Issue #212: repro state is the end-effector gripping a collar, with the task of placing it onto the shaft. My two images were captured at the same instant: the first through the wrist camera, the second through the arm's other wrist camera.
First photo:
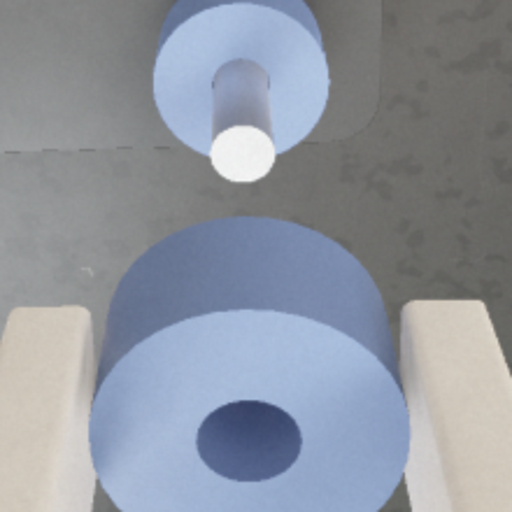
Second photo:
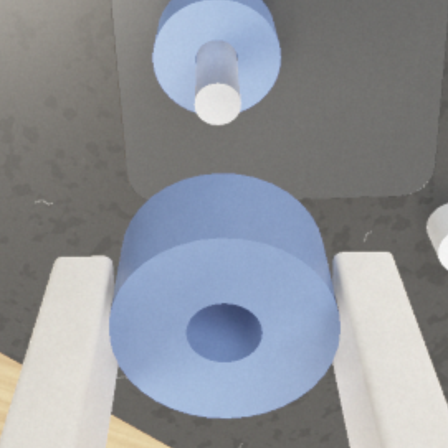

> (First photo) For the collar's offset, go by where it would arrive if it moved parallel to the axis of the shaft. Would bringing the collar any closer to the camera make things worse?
Yes
